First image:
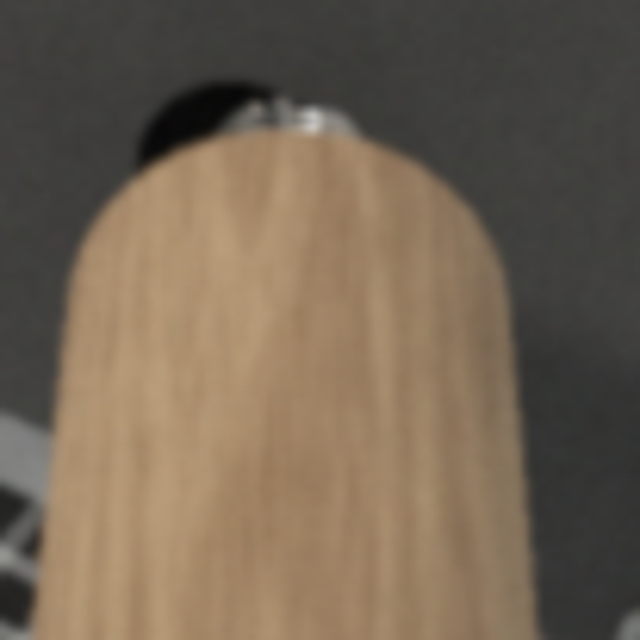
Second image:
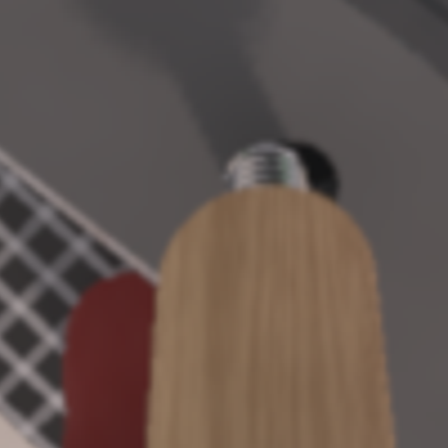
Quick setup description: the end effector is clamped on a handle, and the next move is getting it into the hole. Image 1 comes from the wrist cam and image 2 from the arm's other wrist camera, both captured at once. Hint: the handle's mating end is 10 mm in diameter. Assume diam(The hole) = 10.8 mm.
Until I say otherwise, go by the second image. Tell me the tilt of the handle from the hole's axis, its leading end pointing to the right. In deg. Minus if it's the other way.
-8.6

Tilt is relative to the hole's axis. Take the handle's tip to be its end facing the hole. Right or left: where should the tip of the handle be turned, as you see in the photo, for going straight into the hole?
right
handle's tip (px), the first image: [289, 166]
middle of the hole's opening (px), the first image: [224, 159]
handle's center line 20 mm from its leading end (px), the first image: [287, 353]
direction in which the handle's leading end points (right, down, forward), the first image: [0.05, -0.60, 0.80]
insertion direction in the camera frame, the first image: [-0.10, -0.60, 0.80]
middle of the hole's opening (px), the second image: [296, 181]
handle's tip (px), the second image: [265, 179]
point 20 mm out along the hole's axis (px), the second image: [276, 307]
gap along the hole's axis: 0.0008 m
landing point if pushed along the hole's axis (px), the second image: [266, 175]
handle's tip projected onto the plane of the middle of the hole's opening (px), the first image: [287, 160]

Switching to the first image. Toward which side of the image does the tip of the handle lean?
Right

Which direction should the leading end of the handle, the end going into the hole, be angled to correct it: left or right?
left
